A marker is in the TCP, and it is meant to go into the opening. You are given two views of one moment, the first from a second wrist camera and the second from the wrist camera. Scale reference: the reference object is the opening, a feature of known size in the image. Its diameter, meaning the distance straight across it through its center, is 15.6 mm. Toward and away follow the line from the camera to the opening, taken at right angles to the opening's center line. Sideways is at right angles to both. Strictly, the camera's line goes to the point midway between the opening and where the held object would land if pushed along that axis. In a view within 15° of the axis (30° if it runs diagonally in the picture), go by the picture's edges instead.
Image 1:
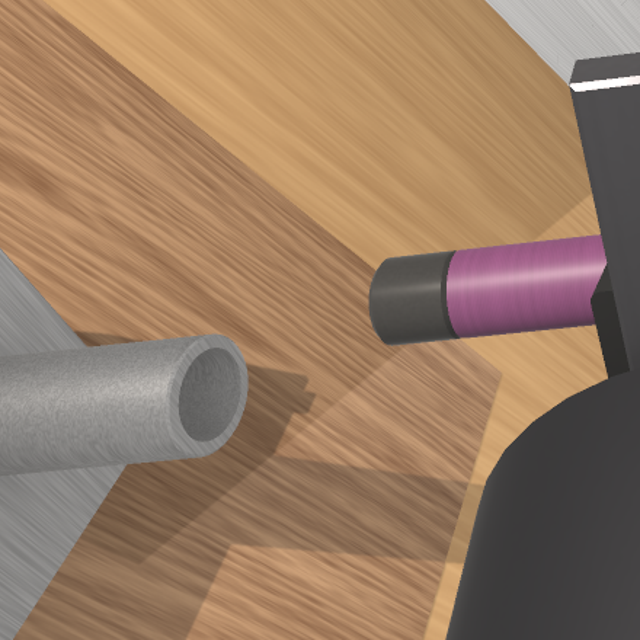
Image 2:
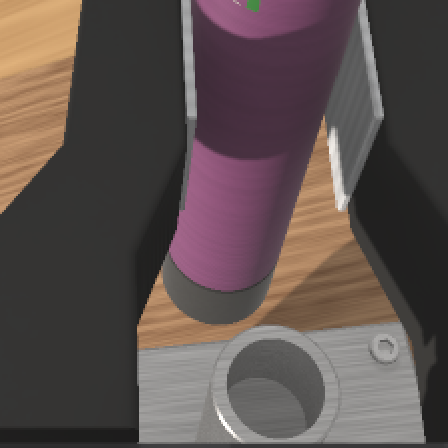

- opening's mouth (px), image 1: (211, 393)
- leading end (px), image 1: (386, 301)
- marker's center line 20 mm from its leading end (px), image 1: (499, 289)
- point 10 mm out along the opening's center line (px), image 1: (265, 388)
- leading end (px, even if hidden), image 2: (215, 274)
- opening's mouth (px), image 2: (275, 387)
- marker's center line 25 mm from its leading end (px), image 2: (231, 195)
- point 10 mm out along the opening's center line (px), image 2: (283, 368)
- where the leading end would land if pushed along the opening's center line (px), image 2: (198, 352)
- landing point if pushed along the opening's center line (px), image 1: (200, 321)
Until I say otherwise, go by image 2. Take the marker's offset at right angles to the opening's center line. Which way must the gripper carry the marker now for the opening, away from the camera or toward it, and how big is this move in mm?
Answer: Toward the camera, 0.9 mm.
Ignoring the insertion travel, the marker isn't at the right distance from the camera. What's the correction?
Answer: Bring it closer to the camera.
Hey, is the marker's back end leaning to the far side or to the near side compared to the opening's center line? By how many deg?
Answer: 0°
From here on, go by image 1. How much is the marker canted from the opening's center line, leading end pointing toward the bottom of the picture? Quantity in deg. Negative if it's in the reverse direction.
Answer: 0
